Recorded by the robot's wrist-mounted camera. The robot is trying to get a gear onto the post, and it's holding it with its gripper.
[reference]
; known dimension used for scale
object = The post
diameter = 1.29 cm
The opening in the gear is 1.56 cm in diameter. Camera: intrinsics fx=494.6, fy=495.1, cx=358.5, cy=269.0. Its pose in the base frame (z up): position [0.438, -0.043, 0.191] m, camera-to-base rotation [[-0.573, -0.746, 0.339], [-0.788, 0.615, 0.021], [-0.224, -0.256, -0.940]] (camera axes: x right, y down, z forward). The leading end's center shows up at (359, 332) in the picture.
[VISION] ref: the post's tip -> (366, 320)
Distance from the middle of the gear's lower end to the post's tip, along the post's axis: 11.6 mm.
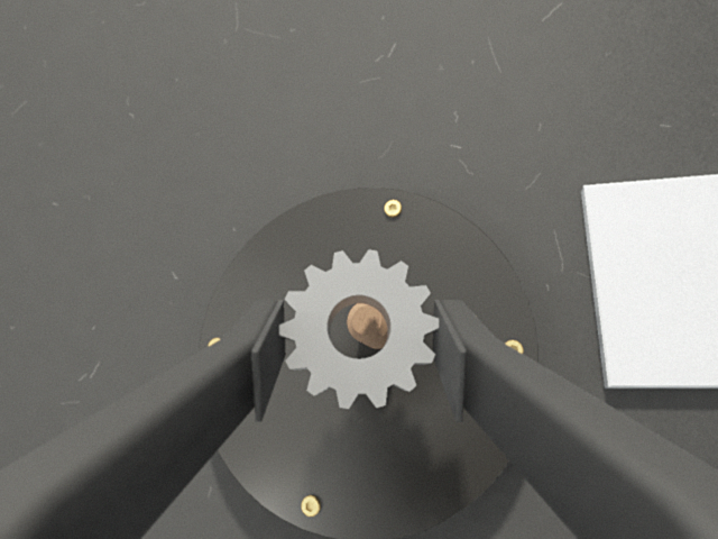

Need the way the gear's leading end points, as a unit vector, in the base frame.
[0.17, 0.15, -0.97]
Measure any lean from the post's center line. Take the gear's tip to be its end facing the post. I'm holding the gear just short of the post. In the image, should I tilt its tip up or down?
Down
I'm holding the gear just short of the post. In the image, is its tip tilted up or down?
Up
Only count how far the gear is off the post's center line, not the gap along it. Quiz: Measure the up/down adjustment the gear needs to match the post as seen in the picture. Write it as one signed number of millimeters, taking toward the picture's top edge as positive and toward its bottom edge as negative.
+5 mm
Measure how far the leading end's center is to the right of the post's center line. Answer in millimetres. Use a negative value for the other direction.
0
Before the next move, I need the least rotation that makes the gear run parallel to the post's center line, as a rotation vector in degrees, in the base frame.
[-9, 10, 0]
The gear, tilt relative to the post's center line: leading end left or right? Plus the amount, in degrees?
13 degrees left
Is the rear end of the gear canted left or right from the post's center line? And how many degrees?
13 degrees right
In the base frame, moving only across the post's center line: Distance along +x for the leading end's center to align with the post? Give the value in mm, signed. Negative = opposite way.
4
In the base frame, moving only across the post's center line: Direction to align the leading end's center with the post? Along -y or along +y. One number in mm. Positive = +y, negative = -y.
-3
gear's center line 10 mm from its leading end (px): (359, 328)
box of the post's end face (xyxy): [352, 305, 381, 335]
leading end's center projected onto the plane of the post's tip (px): (367, 337)
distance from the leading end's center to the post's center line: 5 mm
